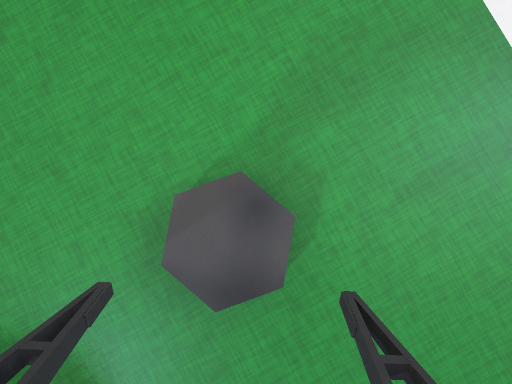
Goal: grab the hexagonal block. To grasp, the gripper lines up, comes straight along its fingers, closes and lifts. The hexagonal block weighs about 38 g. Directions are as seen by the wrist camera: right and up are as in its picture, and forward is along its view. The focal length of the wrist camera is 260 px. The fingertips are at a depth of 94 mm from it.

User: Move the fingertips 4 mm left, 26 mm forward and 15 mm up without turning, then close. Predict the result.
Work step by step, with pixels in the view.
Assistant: Open fingertips: (136, 235) and (313, 242)
Their height above the table: 8 mm
Way in: clear.
The fingers overlap it by 11 mm from their tips.
Width at the pads: 54 mm
Once gripped, the pads press on it about 10° from head-on.
Weight: about 38 g
Center of mass: (230, 238)
The pads can hold that.
Answer: It's held firmly, and lifts cleanly.

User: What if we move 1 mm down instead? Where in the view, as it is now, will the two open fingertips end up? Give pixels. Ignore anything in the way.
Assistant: (112, 292) and (340, 300)

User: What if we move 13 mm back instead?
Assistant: (90, 302) and (353, 312)

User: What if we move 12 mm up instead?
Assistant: (112, 256) and (340, 264)

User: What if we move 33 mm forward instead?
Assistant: (150, 263) and (318, 269)
